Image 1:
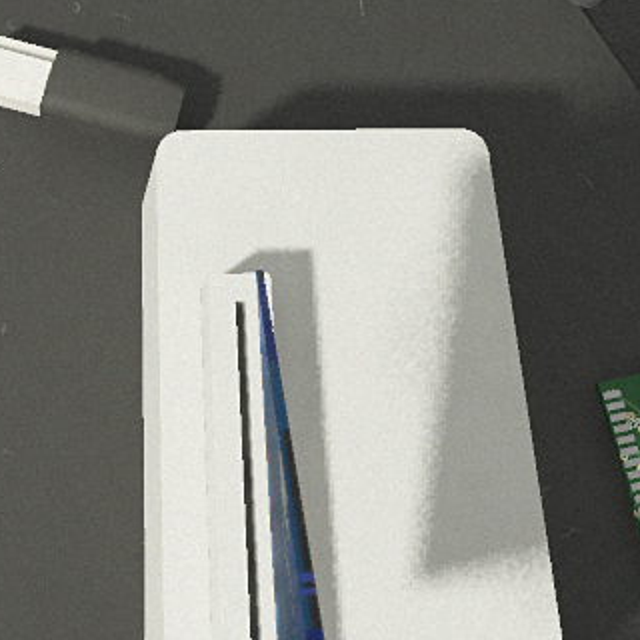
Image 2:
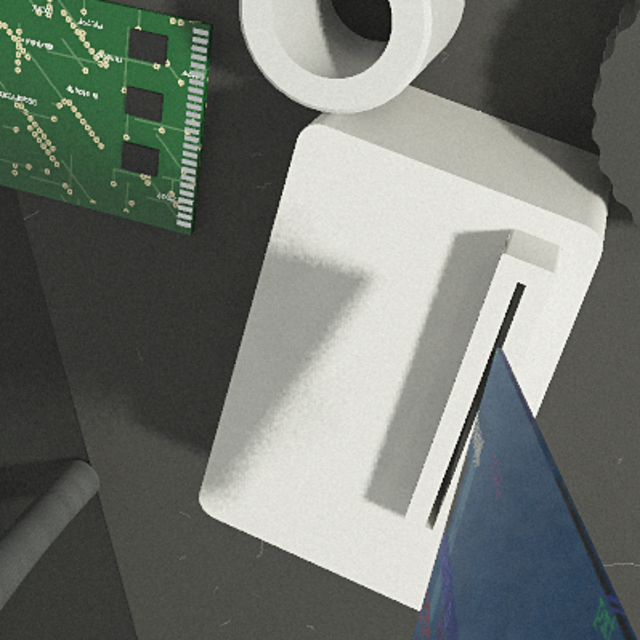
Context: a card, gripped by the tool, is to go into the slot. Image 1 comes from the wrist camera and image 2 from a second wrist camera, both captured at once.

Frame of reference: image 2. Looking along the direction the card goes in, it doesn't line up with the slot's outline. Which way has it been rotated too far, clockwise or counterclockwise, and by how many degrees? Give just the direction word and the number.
counterclockwise 2
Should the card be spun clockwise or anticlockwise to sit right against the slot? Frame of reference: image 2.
clockwise
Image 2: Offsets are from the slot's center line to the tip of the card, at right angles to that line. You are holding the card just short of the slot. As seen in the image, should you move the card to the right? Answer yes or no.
No
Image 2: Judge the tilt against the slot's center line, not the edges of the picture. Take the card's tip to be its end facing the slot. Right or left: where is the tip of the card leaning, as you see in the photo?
left
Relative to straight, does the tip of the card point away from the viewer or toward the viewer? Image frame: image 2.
away
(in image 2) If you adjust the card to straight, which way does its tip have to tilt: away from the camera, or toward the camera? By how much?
Toward the camera, 22 degrees
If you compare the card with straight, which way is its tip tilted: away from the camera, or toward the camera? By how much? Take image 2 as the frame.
Away from the camera, 22 degrees
